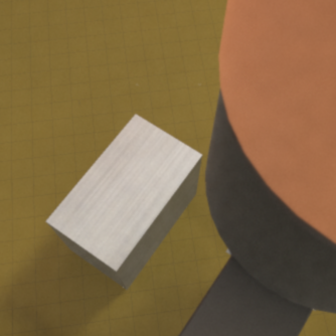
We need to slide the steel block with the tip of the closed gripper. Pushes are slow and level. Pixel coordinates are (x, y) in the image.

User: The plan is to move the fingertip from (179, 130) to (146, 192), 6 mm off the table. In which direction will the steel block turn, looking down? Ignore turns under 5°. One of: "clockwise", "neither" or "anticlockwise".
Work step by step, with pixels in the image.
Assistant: In the image, it goes mostly down.
The center of mass is at (131, 205). Projected to the push's height, it's at (133, 217).
The push's line passes through the center of mass.
Pushing down, through the center of mass, slides it with almost no turn.
Answer: neither
